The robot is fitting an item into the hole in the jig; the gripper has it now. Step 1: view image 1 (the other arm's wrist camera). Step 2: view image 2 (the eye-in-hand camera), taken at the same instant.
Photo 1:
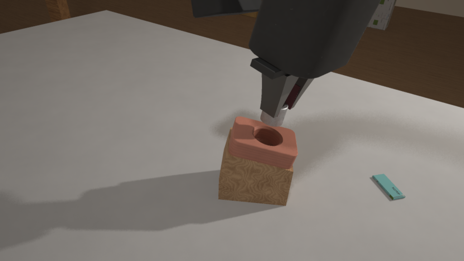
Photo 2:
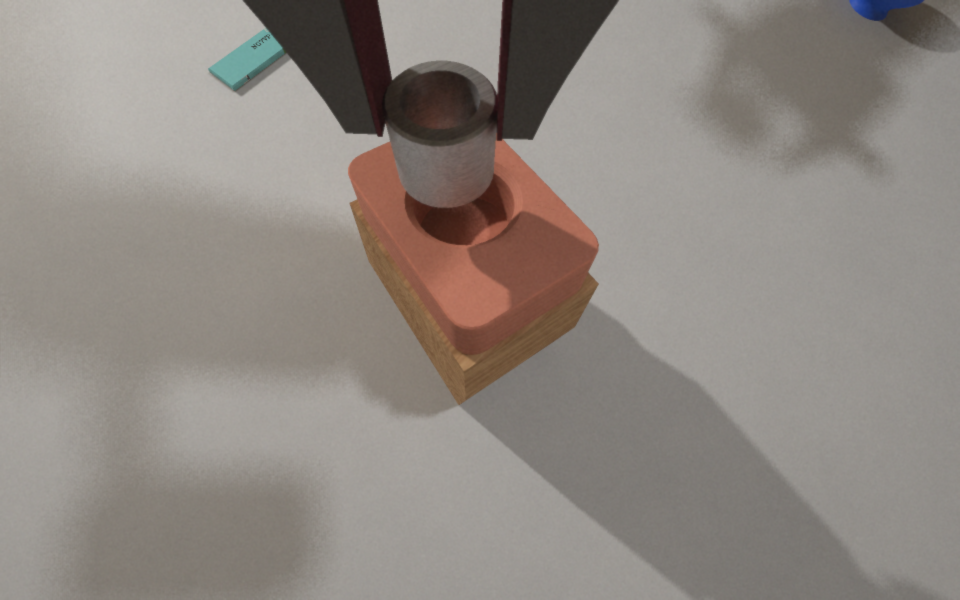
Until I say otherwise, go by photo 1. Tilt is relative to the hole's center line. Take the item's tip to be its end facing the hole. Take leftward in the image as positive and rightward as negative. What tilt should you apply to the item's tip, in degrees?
4°
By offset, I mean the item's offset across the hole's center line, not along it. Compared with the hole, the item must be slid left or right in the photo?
Right
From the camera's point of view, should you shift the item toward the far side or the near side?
The near side
